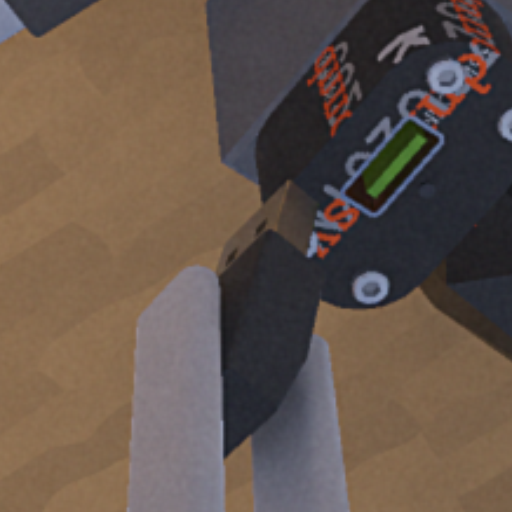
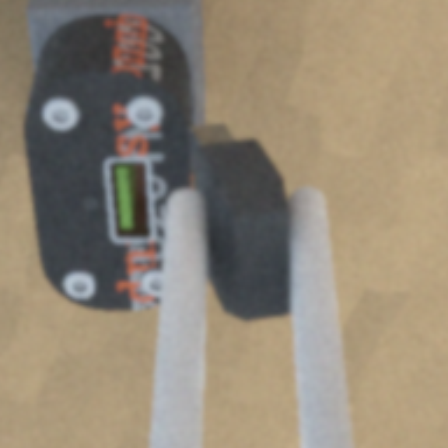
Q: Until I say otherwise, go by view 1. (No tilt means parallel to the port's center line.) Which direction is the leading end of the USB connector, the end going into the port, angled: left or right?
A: right
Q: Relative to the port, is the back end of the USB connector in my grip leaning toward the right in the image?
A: No
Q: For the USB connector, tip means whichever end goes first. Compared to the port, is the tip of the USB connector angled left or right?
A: Right.
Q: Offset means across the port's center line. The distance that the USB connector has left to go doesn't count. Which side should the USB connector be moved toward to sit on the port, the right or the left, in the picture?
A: right
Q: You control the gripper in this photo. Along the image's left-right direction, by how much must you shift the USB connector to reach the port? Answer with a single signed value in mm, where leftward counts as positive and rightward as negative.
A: -14.9 mm
